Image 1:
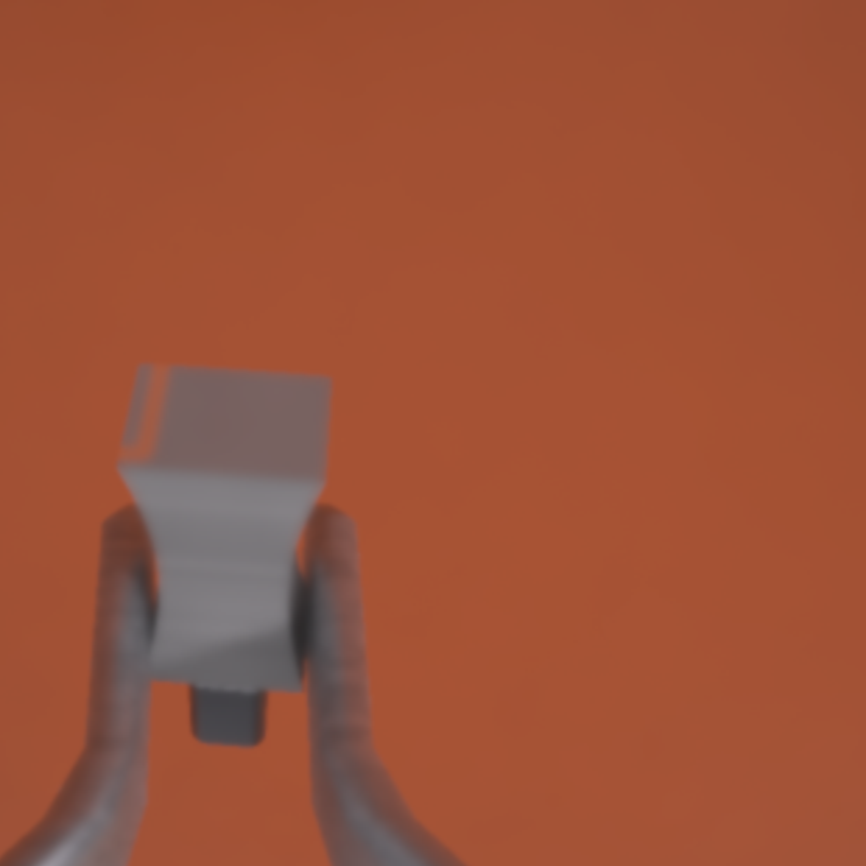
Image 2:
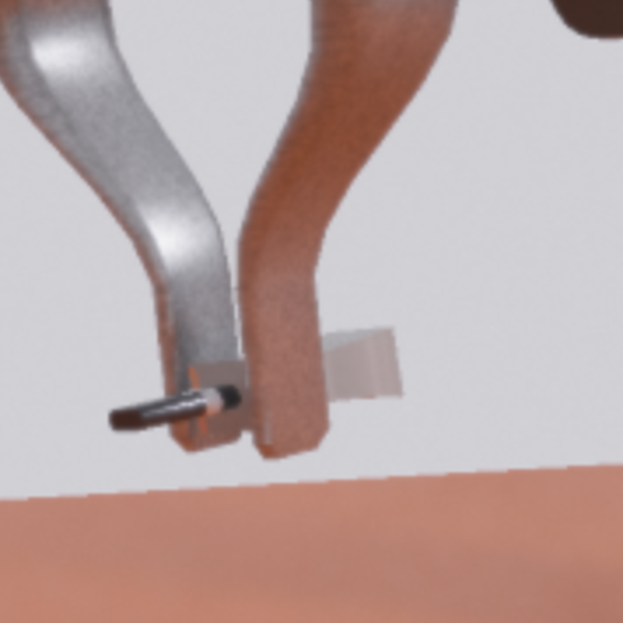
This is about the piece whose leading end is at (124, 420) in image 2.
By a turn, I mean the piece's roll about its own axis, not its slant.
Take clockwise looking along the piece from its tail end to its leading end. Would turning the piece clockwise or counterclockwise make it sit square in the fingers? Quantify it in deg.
6° counterclockwise

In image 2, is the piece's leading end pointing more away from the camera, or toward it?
toward

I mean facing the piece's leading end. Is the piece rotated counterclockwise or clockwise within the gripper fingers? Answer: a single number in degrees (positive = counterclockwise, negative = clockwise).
6
